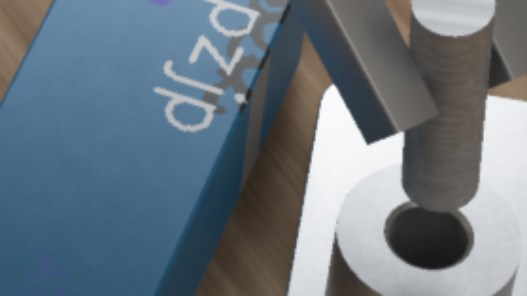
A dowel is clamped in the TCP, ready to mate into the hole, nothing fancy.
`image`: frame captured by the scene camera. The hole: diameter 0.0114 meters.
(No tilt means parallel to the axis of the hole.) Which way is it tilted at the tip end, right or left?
right

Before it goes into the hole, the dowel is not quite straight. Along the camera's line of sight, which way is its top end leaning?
Toward the camera
